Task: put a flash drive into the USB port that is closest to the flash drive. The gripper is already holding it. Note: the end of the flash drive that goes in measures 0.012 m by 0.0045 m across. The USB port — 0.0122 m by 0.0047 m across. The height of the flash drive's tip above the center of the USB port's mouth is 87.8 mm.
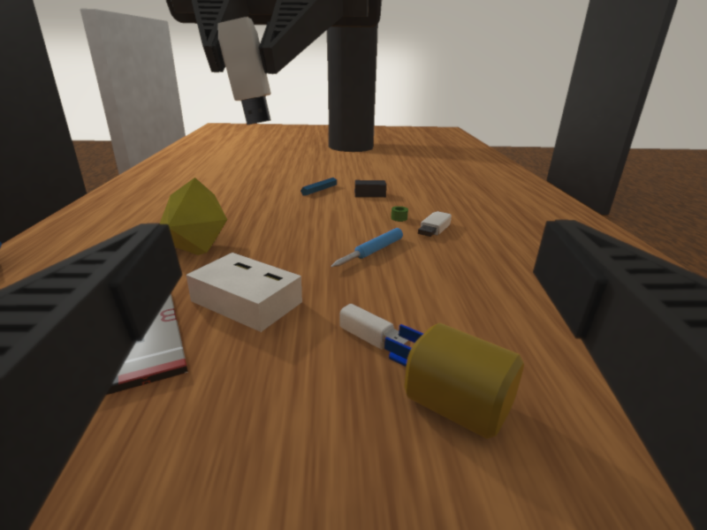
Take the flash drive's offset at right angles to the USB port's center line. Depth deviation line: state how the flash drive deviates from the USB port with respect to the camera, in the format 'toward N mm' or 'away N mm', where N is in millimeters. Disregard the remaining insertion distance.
away 3.5 mm
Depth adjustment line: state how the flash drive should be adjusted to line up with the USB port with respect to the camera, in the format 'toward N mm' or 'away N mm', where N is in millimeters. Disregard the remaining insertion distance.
toward 3.5 mm
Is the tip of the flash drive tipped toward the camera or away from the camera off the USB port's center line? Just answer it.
Toward
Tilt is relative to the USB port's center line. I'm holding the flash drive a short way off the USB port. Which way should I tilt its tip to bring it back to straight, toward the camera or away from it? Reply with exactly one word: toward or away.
away
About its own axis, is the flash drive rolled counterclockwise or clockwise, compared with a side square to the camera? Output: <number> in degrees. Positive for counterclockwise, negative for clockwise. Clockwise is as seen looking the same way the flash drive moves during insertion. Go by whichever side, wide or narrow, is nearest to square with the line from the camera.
-17
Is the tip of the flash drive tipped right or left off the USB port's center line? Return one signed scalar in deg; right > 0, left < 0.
10
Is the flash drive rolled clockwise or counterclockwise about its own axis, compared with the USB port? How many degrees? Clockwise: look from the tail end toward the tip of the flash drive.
27° counterclockwise
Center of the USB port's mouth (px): (273, 276)
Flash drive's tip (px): (259, 123)
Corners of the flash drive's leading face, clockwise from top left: (246, 125), (269, 121), (271, 120), (249, 124)
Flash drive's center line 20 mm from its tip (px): (249, 80)
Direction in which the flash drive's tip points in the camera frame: [0.17, 0.92, 0.35]
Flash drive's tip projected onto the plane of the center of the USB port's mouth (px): (270, 274)
